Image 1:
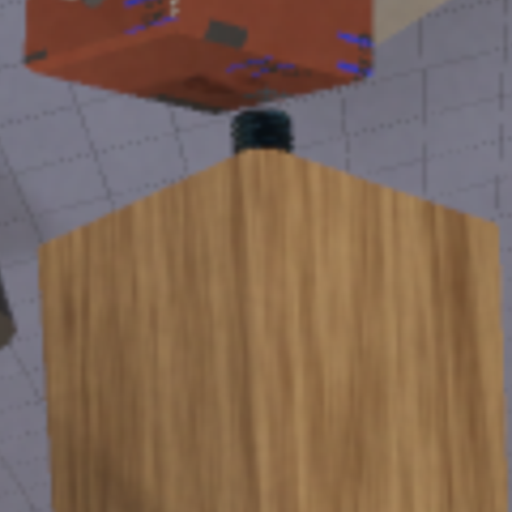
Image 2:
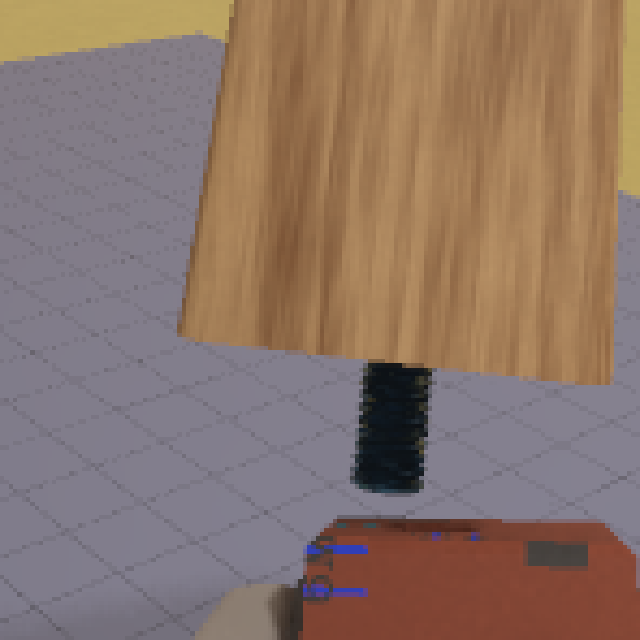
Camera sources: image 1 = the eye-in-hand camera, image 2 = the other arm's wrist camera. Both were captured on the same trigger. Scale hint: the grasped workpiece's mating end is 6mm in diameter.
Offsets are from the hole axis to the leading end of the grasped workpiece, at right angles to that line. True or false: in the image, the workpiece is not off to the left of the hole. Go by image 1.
True

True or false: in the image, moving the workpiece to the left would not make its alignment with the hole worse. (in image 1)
True

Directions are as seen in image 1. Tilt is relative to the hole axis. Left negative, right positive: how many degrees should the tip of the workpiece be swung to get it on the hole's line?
3°

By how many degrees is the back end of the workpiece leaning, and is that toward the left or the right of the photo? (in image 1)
3°, toward the right.

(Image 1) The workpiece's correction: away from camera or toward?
Toward the camera.

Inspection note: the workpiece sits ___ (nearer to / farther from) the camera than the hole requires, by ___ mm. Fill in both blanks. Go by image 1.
Farther from, 1.0 mm

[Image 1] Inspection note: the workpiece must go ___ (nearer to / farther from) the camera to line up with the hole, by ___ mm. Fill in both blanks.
Nearer to, 1.0 mm

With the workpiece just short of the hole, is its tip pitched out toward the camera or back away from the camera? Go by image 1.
Back away from the camera
